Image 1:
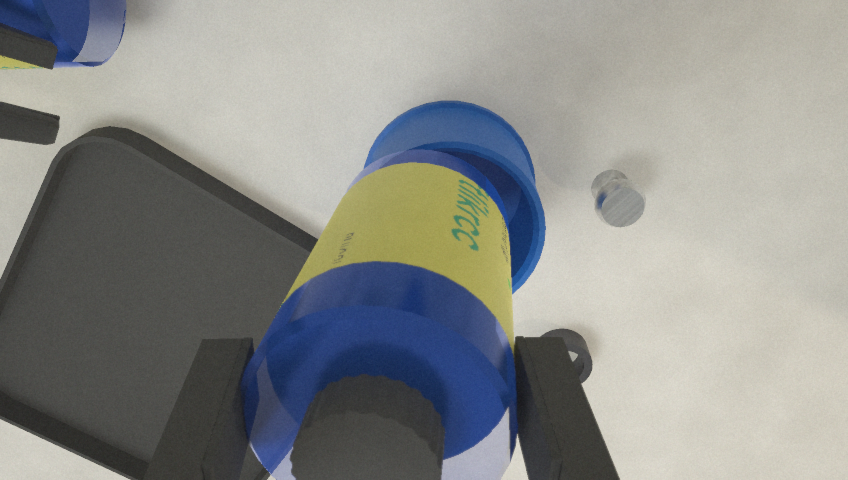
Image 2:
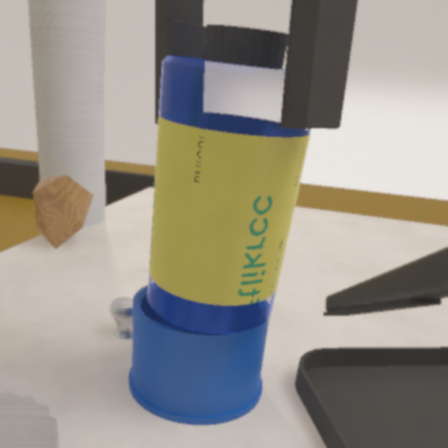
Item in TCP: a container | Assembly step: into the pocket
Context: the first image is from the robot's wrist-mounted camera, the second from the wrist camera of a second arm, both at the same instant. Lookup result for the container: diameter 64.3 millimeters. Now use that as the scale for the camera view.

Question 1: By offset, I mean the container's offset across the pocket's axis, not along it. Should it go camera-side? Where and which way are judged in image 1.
No.
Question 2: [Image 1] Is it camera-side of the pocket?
Yes.
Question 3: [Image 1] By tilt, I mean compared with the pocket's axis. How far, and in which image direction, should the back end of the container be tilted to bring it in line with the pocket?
4° to the right
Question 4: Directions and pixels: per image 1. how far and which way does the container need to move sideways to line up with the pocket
9.9 mm right
